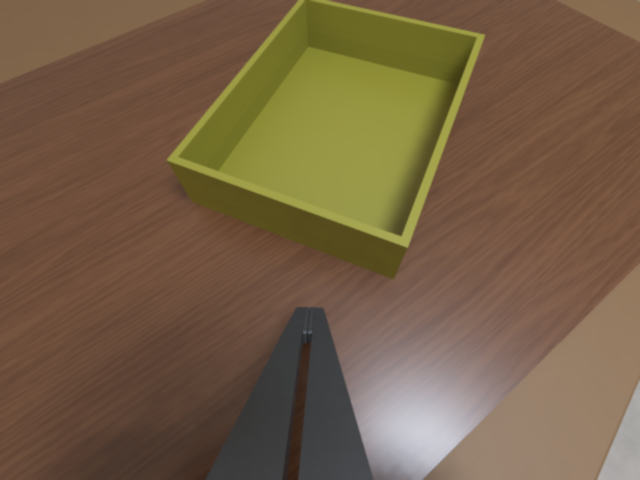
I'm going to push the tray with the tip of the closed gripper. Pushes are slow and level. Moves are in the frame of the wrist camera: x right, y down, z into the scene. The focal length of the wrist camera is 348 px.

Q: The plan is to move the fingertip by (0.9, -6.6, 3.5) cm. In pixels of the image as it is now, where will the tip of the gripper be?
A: (327, 179)

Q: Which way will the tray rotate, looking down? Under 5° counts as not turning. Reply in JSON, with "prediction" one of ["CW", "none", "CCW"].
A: {"prediction": "none"}
